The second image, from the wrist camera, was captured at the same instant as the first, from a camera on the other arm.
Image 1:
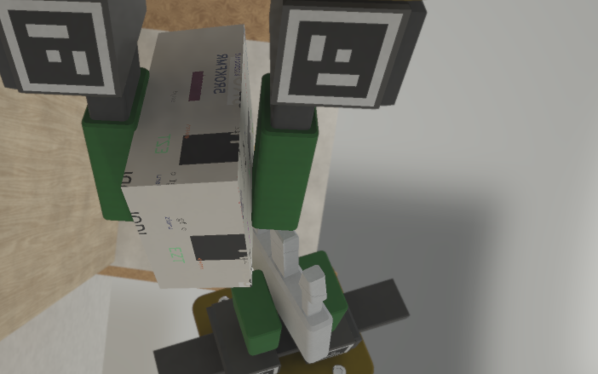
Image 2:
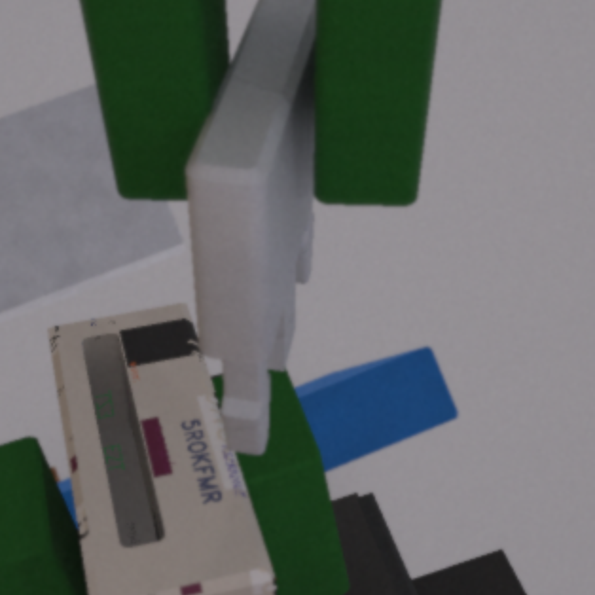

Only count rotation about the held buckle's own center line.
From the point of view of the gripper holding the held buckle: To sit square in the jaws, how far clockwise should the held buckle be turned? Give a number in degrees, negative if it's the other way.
-8

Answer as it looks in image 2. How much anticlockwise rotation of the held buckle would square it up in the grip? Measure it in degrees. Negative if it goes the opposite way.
8

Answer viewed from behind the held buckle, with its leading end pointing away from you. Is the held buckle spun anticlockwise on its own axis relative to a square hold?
no

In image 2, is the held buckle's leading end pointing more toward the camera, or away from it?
away

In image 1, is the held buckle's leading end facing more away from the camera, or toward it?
toward
